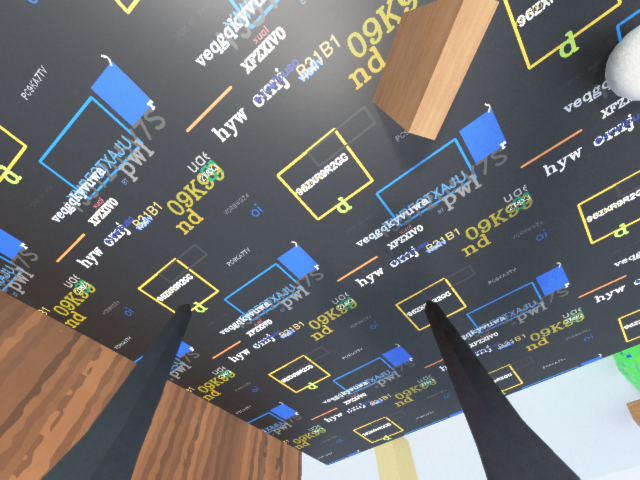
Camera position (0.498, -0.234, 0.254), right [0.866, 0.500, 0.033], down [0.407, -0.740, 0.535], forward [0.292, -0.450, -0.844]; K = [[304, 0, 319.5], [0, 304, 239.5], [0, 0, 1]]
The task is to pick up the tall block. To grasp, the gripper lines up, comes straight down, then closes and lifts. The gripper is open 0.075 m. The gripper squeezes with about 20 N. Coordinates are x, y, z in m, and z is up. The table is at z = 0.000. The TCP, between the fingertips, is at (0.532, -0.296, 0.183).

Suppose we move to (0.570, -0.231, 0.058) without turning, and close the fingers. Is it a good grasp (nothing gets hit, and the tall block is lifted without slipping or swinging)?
Yes
